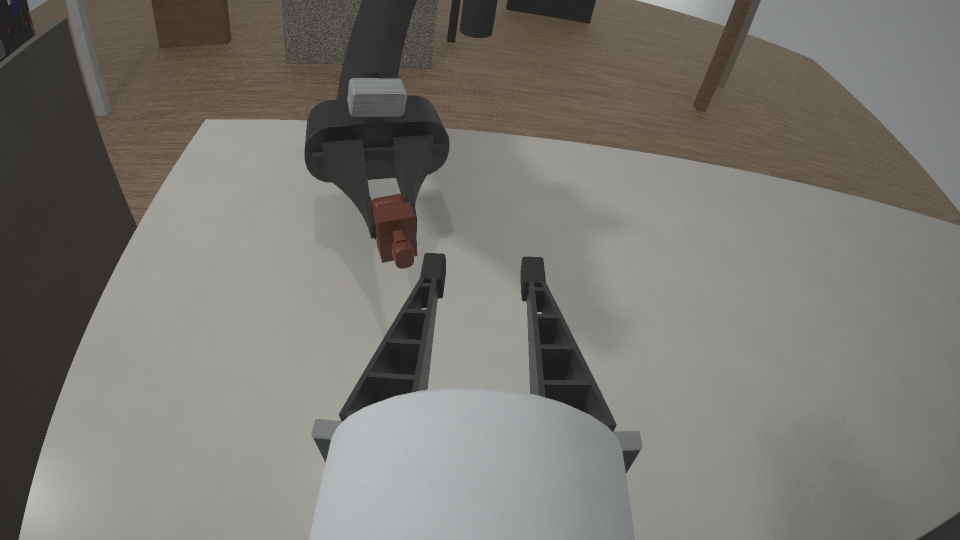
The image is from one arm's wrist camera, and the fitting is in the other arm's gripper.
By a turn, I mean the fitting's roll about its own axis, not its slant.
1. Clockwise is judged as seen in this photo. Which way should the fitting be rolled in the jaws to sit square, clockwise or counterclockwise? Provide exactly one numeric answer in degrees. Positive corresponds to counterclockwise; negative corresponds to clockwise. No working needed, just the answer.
-3
